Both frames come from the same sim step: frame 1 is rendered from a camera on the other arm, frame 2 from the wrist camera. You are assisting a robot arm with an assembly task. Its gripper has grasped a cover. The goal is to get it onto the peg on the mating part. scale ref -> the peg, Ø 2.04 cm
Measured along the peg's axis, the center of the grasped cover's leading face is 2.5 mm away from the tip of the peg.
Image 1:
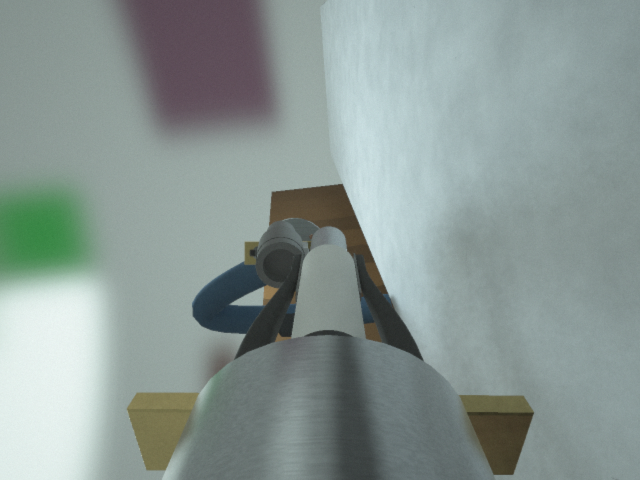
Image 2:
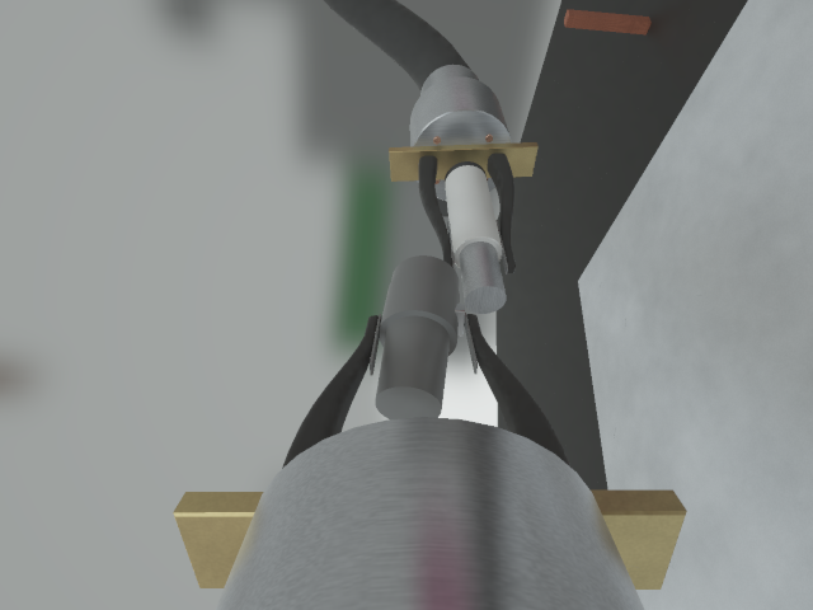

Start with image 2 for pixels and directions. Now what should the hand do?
Swing the cover's rear end 7 degrees to the right and 6 degrees further from the camera, pivoting on its leading end. Shift the cover 27.1 mm to the right and 20.4 mm further from the camera. Then slide it straight on.
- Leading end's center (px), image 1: (280, 265)
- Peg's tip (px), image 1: (328, 242)
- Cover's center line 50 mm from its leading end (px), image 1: (281, 241)
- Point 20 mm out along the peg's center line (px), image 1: (328, 230)
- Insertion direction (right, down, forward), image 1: [-0.02, 0.40, -0.91]
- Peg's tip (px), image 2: (485, 300)
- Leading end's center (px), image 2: (425, 282)
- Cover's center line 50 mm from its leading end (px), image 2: (413, 368)
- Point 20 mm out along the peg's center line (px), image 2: (490, 332)
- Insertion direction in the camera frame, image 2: [-0.01, -0.76, 0.65]
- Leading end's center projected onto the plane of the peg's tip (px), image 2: (425, 278)
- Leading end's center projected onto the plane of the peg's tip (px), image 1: (280, 267)
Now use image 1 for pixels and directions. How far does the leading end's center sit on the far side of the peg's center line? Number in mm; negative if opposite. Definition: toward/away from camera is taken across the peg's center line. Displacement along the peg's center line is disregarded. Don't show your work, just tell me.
21.4
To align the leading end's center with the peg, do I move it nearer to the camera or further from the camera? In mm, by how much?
Nearer, 21.4 mm
